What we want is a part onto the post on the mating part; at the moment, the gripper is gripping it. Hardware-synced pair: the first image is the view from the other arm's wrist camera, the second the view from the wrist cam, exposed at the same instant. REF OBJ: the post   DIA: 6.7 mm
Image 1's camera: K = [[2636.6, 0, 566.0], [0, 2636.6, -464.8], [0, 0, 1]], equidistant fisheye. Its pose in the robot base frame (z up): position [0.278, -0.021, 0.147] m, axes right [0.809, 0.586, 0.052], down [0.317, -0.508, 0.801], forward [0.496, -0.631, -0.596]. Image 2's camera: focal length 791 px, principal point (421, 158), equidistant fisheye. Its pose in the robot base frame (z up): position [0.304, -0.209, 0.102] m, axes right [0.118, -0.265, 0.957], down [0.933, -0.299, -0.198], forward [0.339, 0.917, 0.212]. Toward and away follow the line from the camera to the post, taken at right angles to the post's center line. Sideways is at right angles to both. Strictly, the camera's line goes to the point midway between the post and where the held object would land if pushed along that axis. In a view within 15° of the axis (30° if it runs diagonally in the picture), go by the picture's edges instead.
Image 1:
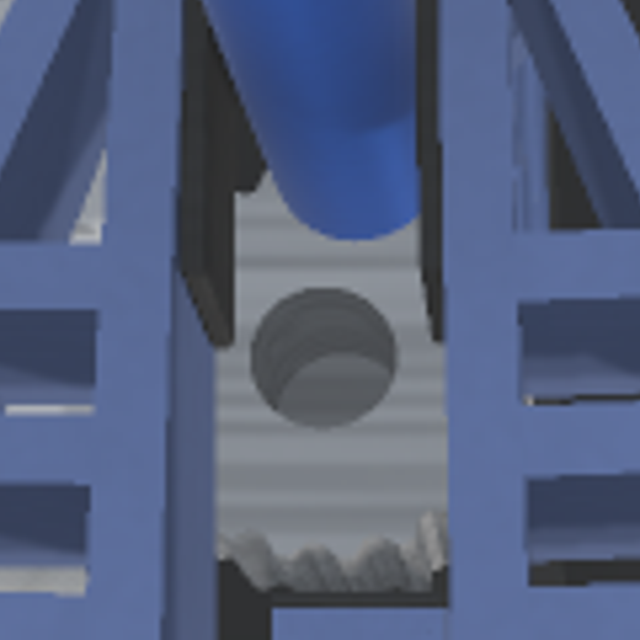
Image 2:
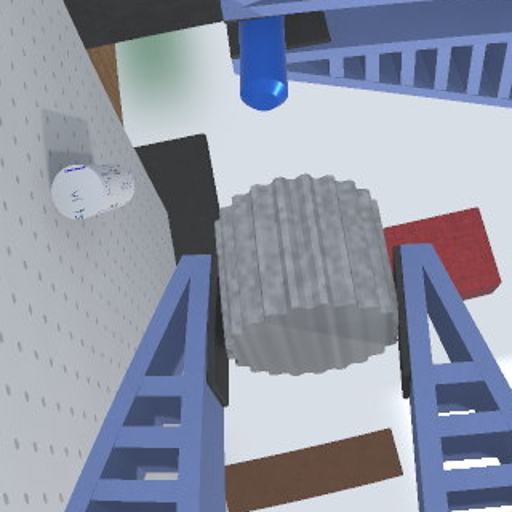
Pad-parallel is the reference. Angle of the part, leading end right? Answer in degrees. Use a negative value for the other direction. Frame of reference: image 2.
-7

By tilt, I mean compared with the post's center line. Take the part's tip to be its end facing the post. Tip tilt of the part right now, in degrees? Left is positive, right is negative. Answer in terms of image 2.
+3°

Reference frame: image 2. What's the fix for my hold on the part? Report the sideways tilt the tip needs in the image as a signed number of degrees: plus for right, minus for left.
3°

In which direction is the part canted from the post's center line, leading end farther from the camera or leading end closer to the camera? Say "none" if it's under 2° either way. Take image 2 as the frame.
none

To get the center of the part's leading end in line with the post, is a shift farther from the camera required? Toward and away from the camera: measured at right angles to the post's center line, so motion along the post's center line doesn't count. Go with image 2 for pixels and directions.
yes

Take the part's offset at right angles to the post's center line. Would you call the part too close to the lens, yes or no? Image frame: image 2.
Yes

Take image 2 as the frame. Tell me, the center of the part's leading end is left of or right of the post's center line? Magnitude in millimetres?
3 mm right

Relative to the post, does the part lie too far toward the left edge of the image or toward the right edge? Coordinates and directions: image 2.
It lies too far toward the right edge.
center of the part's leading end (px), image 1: (323, 357)
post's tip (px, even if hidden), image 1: (359, 168)
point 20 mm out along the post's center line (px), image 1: (390, 279)
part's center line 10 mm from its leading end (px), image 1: (339, 404)
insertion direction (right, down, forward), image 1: [0.00, -0.48, -0.87]
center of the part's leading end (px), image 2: (297, 221)
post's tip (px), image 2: (264, 102)
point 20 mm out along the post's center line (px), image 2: (271, 228)
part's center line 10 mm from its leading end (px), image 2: (308, 297)
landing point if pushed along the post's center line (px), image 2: (287, 83)
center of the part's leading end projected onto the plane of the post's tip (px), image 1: (275, 252)

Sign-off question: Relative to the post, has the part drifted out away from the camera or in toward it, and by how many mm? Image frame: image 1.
In toward the camera, 2 mm

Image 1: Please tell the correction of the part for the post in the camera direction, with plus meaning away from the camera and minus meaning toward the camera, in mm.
+2 mm
